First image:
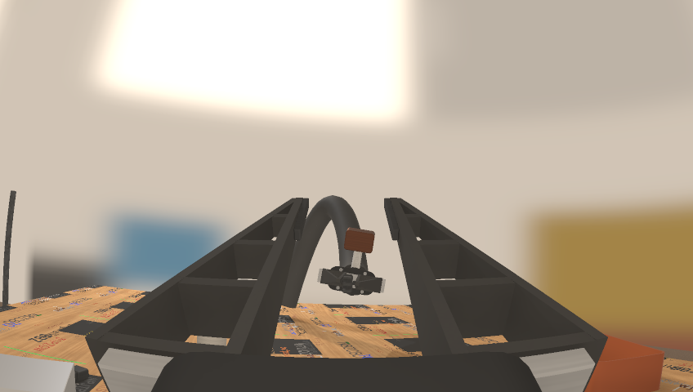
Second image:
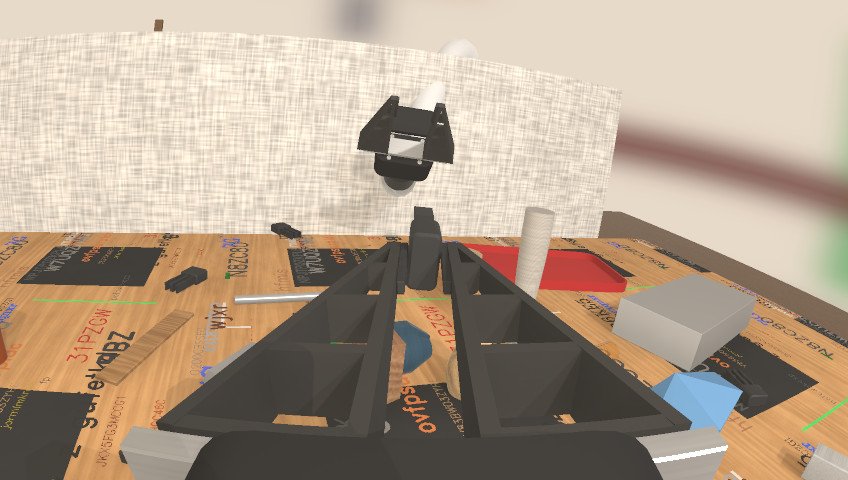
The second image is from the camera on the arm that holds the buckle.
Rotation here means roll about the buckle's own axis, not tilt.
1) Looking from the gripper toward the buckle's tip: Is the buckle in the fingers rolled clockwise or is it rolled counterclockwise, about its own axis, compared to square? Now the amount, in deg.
Clockwise, 6°

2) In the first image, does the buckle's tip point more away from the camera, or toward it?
Toward

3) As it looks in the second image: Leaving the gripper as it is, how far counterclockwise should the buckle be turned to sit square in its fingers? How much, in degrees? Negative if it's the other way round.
6

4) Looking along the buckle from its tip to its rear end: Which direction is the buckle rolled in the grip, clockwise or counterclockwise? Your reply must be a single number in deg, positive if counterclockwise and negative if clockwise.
6
